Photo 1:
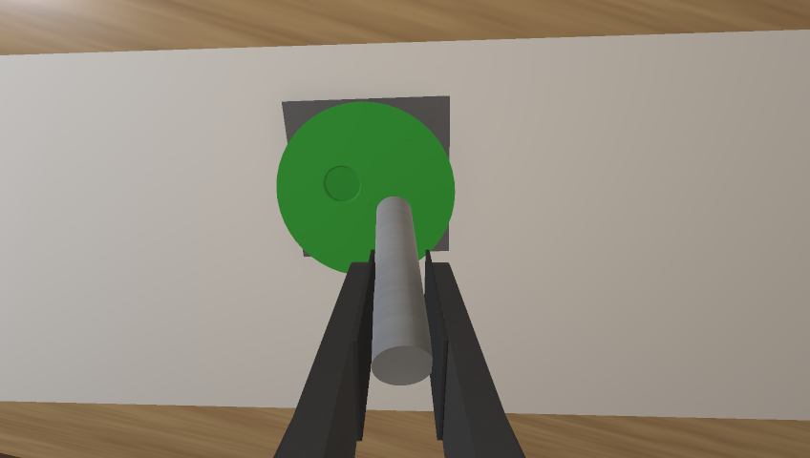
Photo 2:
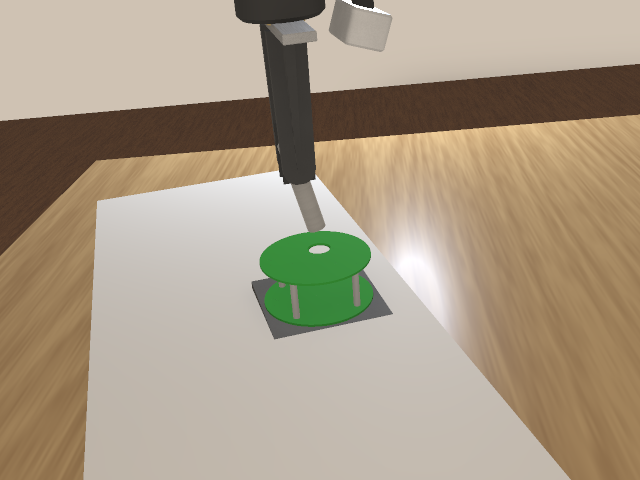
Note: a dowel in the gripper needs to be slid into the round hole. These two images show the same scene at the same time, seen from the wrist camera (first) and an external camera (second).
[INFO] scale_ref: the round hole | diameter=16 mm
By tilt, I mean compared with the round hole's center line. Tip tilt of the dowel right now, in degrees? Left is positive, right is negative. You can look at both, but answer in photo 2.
-13°
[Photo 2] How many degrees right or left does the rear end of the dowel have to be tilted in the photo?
13° right.
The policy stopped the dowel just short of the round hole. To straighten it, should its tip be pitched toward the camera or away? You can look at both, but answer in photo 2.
Its tip should be pitched toward the camera.
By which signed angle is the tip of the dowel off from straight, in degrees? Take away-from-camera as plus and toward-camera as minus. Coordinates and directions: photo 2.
+4°
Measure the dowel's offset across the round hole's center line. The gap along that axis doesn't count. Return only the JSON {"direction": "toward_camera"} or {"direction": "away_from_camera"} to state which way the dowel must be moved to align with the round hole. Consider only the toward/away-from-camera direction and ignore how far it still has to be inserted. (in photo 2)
{"direction": "away_from_camera"}
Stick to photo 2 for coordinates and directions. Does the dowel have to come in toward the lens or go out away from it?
out
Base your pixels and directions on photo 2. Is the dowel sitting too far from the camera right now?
No
